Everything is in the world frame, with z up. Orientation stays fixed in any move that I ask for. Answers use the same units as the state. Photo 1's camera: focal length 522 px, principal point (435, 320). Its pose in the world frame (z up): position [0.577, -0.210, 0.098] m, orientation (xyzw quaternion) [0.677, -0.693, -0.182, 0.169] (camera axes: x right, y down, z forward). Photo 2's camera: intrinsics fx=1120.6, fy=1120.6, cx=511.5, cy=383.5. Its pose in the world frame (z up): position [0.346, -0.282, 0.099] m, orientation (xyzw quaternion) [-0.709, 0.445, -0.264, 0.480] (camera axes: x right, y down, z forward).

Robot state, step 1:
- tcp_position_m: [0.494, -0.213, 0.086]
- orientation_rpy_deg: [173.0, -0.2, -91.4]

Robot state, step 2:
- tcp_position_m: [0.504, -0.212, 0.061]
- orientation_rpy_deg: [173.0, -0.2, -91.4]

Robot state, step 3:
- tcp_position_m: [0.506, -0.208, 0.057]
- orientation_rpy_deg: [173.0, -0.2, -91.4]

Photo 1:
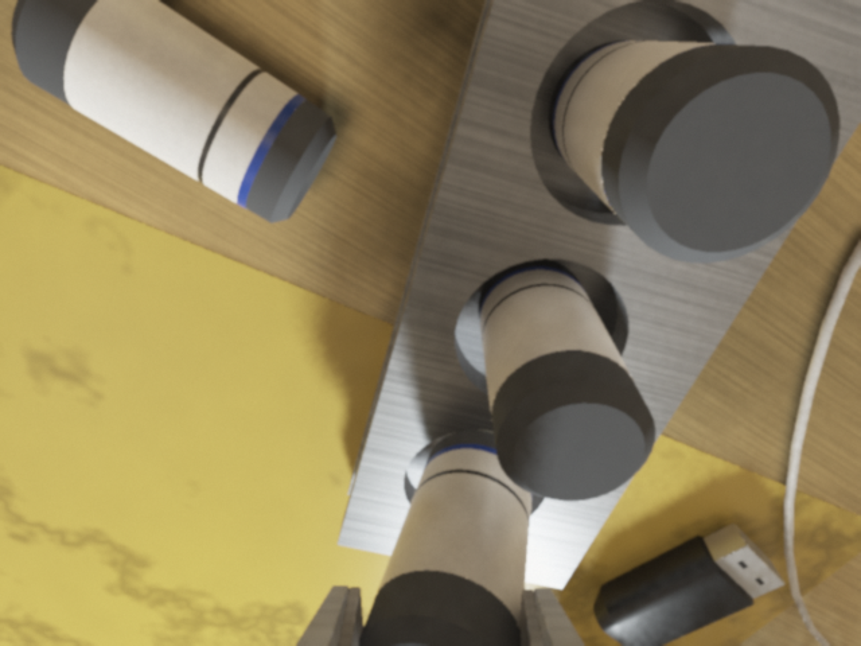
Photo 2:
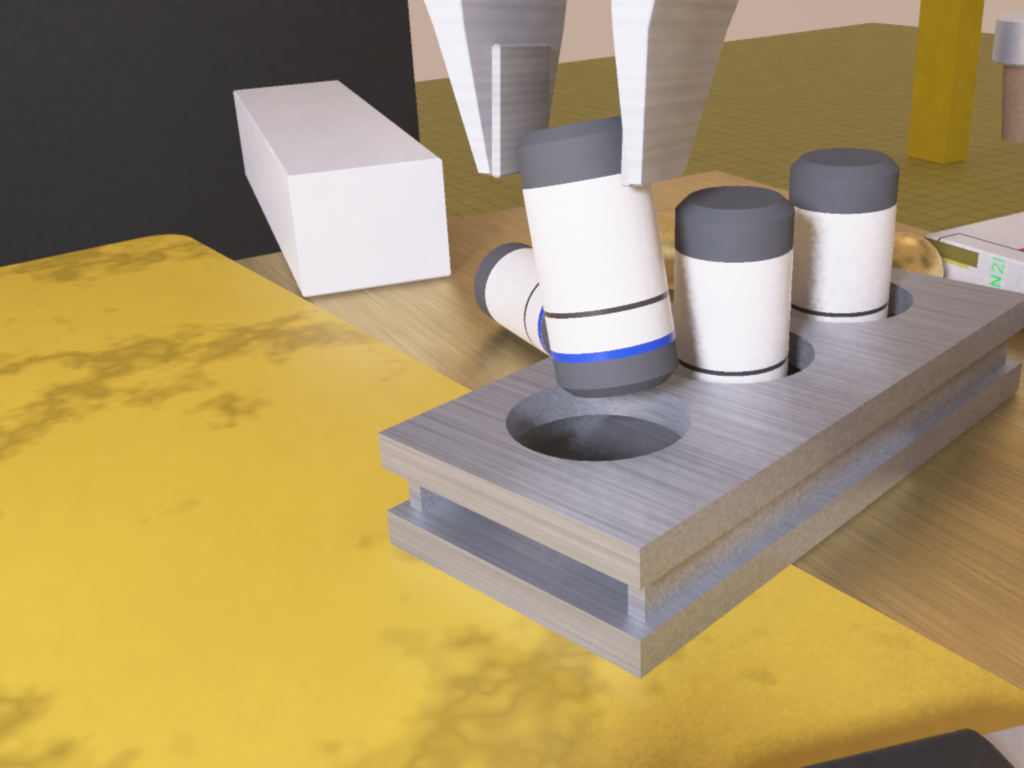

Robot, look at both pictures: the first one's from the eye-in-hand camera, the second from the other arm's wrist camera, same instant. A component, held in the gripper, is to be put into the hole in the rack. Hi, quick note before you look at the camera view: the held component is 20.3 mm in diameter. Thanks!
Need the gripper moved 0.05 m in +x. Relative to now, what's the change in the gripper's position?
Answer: [0.050, 0.000, 0.000]
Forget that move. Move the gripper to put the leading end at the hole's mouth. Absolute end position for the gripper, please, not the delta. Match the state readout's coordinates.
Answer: [0.498, -0.207, 0.054]
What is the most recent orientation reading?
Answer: [173.0, -0.2, -91.4]
